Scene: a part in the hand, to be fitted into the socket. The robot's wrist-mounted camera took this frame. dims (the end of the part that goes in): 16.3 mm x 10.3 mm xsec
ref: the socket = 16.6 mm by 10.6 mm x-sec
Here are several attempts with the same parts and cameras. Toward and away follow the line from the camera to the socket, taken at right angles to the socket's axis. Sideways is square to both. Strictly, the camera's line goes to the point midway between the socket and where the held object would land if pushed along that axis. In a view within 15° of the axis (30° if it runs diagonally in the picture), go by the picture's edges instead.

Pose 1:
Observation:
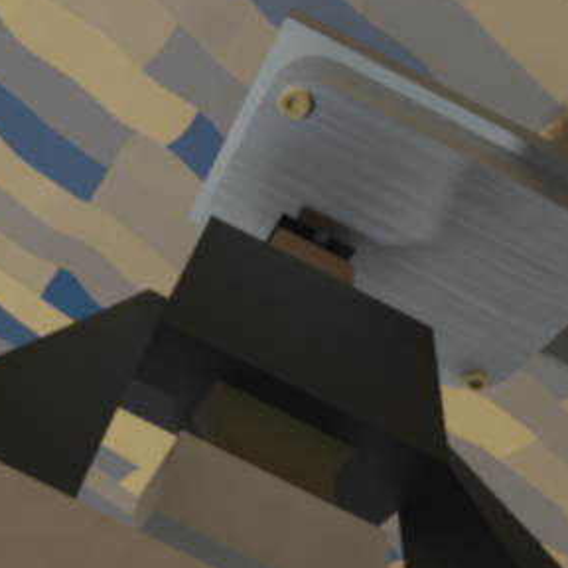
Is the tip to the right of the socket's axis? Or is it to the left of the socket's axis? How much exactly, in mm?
Left, 0.1 mm

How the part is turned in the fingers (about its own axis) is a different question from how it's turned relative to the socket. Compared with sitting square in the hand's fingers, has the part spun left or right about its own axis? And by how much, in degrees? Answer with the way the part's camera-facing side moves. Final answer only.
0 degrees

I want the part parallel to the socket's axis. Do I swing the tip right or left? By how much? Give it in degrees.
0 degrees

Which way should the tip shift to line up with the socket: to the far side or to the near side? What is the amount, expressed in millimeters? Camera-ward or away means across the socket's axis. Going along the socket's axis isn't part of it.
0.0 mm
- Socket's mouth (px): (307, 249)
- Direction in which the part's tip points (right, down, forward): [0.21, -0.46, 0.86]

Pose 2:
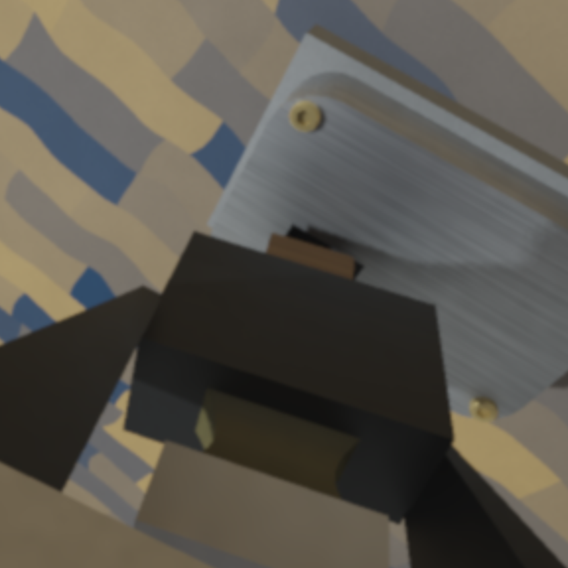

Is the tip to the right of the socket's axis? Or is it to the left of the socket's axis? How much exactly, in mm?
Left, 1.8 mm

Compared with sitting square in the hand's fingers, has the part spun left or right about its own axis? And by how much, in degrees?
Left, 12 degrees

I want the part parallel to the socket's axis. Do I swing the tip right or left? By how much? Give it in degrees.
Right, 6 degrees

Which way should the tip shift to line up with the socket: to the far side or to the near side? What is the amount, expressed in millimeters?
Far side, 2.4 mm
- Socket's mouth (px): (316, 262)
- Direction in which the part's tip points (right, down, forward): [0.21, -0.46, 0.86]

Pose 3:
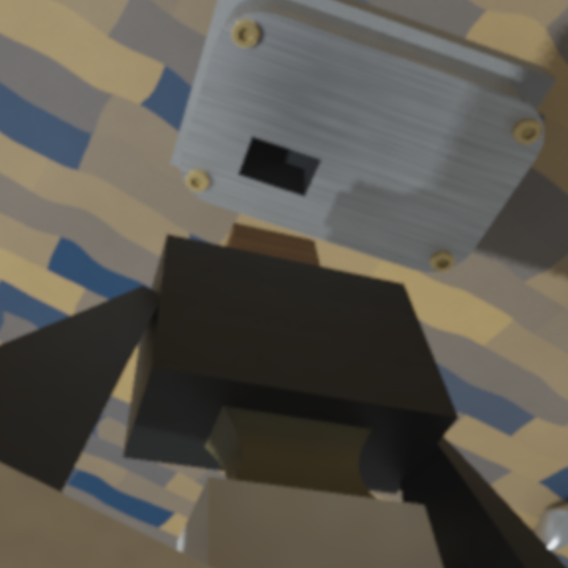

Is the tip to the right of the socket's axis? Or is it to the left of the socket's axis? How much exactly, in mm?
Left, 1.0 mm

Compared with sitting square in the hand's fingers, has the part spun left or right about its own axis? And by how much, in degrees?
Left, 8 degrees

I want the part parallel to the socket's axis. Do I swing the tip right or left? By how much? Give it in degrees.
Right, 8 degrees

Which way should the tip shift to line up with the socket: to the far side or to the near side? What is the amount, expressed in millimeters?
Near side, 4.5 mm
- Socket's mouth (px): (279, 167)
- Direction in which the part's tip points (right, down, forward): [-0.03, -0.54, 0.84]

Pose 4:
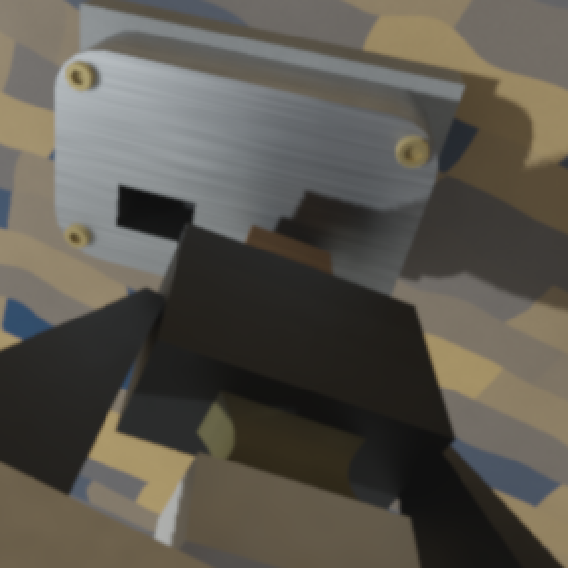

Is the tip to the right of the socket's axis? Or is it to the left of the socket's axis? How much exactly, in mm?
Right, 26.6 mm

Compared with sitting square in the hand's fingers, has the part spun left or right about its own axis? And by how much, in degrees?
Left, 3 degrees

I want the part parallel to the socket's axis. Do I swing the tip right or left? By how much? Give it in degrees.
Right, 8 degrees
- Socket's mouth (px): (155, 215)
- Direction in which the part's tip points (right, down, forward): [0.07, -0.50, 0.86]

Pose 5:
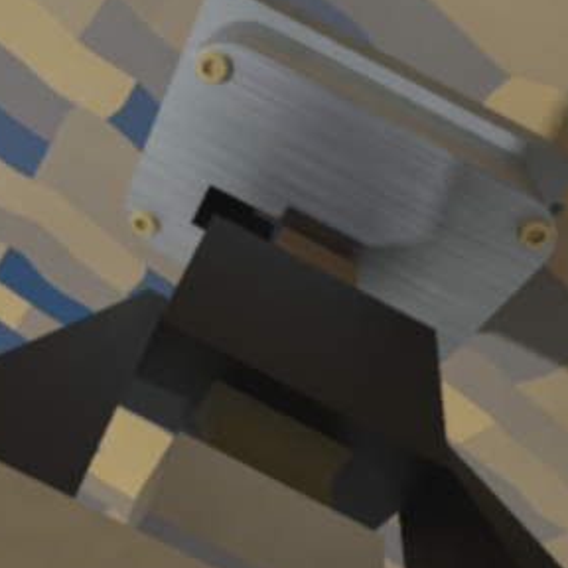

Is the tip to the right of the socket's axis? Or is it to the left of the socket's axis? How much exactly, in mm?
Right, 15.4 mm

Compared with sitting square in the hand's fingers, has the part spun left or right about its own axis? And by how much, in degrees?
0 degrees

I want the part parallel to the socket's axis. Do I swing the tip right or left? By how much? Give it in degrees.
Left, 1 degree

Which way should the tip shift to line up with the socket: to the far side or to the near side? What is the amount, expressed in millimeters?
Near side, 3.6 mm
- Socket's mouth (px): (237, 223)
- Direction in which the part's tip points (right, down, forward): [0.23, -0.47, 0.85]

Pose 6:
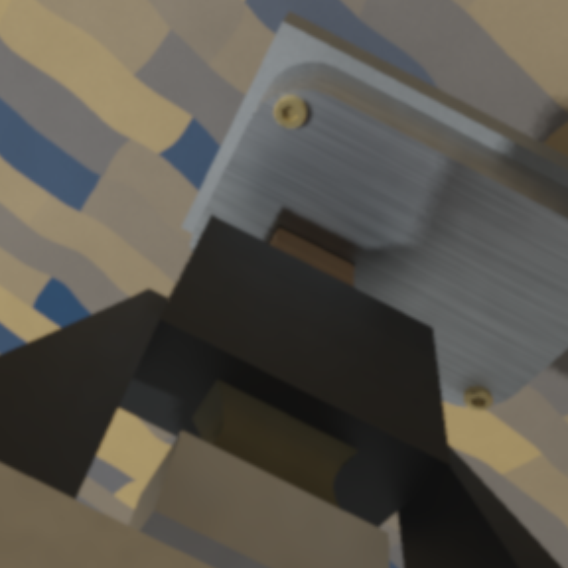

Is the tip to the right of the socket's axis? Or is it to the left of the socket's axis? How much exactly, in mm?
0.0 mm

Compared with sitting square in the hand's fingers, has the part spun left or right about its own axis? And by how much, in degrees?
0 degrees

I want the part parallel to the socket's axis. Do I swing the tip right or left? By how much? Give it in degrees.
0 degrees

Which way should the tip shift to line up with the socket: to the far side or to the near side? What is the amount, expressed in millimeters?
0.0 mm
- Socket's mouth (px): (304, 263)
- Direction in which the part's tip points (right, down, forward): [0.21, -0.46, 0.86]

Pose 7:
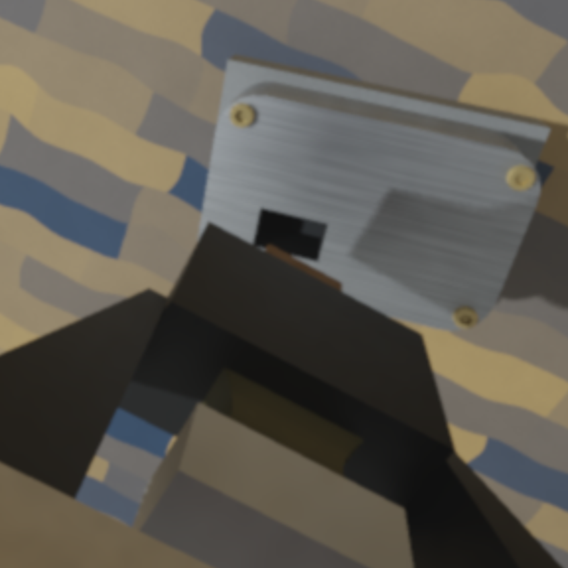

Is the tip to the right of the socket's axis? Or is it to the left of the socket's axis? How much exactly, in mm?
Right, 2.9 mm

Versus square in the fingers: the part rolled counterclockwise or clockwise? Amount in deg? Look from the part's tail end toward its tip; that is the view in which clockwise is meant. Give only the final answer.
Clockwise, 1 degree

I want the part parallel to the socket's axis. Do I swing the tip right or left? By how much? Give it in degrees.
Right, 3 degrees

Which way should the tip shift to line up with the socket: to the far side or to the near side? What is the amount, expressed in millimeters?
Far side, 2.8 mm
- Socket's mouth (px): (289, 234)
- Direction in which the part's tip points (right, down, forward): [0.14, -0.33, 0.93]

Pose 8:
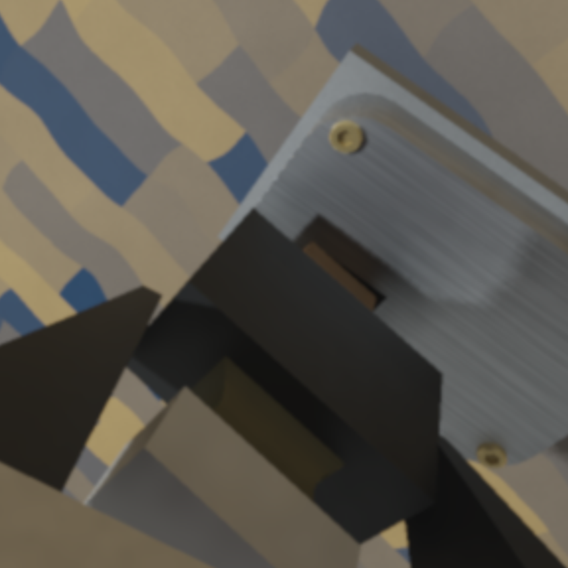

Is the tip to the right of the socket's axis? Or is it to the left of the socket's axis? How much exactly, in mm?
Left, 1.9 mm

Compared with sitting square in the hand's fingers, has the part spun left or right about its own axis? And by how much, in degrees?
Right, 10 degrees

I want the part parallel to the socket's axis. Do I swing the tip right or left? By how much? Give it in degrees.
Left, 2 degrees

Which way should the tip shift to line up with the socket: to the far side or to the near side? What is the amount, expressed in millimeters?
Far side, 0.8 mm
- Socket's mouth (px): (335, 288)
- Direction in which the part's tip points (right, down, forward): [0.35, -0.33, 0.88]
